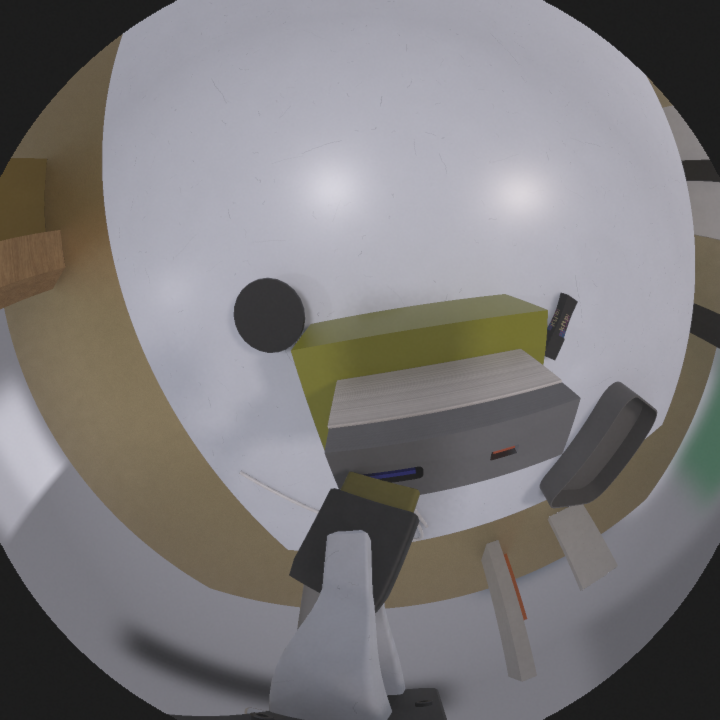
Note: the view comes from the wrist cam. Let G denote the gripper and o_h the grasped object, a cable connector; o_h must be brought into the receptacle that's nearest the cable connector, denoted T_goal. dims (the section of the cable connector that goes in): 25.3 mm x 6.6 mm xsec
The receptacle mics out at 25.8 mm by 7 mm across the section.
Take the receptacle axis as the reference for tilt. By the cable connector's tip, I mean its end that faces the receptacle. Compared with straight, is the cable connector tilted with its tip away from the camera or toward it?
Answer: It's tilted with its tip toward the camera.
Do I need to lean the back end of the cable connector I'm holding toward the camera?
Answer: Yes.
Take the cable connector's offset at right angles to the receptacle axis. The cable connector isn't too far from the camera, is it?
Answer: No, it isn't.
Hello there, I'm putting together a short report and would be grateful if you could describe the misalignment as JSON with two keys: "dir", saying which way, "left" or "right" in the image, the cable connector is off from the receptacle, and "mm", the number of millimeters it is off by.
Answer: {"dir": "left", "mm": 1.8}
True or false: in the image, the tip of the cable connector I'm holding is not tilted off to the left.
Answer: True
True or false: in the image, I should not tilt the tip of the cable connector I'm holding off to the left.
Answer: False
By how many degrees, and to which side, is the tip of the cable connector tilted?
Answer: 24° to the right
